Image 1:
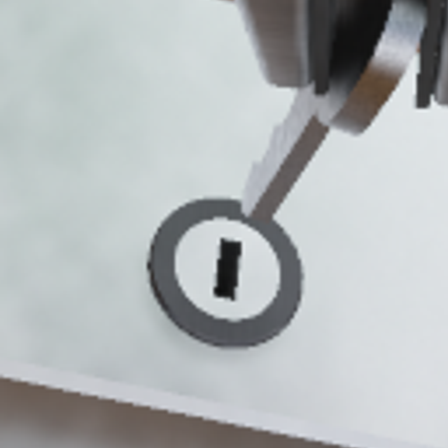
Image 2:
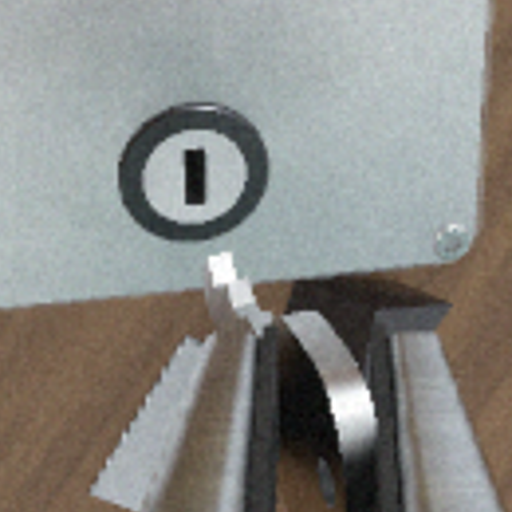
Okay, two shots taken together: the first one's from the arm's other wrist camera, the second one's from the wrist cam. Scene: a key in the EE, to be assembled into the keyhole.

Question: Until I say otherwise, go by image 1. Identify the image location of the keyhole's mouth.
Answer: (227, 269)

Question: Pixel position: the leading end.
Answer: (252, 205)

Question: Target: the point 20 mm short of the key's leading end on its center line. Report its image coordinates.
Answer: (317, 102)

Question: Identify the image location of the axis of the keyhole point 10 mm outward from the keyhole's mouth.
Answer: (239, 231)

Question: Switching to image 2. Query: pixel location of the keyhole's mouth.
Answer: (195, 176)

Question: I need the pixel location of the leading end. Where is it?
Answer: (212, 272)

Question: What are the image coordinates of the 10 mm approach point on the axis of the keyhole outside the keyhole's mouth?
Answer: (203, 215)

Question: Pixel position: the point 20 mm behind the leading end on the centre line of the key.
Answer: (267, 358)

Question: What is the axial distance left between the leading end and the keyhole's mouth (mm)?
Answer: 20.0 mm

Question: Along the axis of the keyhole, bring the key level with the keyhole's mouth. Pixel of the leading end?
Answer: (195, 189)

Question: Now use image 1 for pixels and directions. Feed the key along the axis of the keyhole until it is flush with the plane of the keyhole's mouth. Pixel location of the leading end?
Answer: (226, 282)

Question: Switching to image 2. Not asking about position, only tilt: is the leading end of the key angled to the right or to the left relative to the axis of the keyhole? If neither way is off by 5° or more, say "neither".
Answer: Left

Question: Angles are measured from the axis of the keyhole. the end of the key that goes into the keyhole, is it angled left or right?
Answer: left

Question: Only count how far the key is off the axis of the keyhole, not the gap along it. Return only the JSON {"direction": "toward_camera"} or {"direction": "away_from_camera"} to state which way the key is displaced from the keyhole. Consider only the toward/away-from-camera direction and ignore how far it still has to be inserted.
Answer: {"direction": "away_from_camera"}

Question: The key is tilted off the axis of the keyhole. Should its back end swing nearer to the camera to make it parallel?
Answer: No

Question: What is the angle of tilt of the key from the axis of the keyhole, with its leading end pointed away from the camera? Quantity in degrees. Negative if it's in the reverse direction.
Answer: 4
